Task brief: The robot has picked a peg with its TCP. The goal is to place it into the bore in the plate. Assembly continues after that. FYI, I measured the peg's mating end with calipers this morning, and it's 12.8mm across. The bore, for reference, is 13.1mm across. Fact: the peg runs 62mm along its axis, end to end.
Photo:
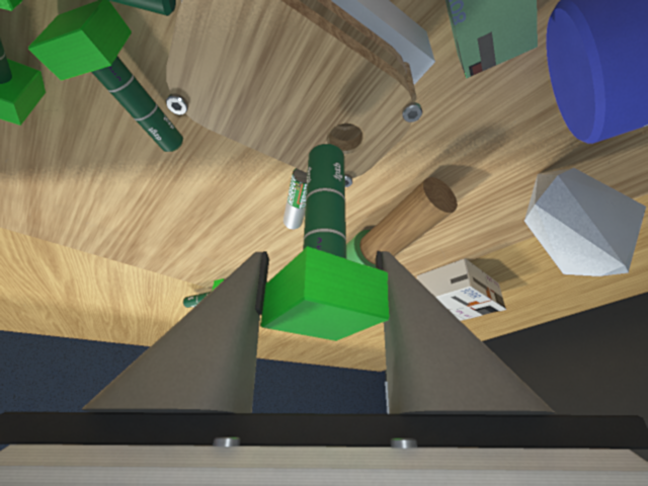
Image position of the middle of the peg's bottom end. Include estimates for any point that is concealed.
[326, 154]
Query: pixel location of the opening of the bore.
[346, 139]
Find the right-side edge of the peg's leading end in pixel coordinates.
[339, 154]
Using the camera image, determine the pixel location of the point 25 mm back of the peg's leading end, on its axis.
[325, 210]
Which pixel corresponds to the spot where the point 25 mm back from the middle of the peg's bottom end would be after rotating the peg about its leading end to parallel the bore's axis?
[325, 210]
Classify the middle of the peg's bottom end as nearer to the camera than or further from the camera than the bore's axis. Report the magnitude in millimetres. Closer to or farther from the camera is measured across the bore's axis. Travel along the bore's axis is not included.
nearer, 2.6 mm
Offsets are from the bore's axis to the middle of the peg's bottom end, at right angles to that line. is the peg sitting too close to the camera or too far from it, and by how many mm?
too close to the camera, 2.6 mm
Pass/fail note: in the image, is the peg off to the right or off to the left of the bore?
Off to the left
